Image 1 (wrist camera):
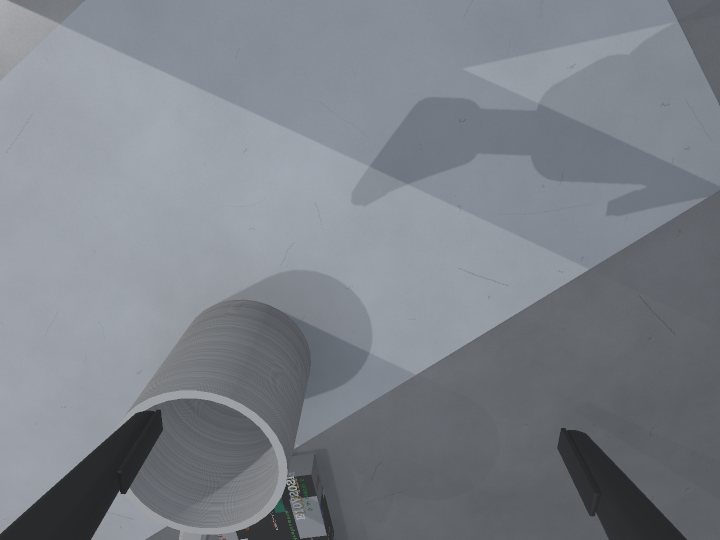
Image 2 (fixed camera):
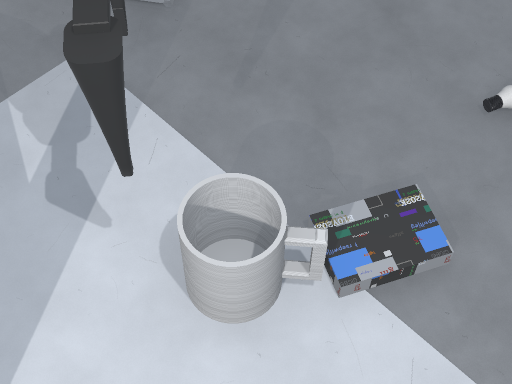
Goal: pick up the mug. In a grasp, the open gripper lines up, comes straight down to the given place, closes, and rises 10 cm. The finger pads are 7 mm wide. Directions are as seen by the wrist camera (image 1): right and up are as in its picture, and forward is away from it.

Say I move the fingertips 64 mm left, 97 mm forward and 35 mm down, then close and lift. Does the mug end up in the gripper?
Yes.

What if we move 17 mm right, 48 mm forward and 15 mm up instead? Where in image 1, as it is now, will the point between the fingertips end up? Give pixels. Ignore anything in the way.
(408, 347)

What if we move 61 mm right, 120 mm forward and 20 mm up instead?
(483, 317)

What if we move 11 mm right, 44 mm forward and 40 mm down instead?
(391, 505)
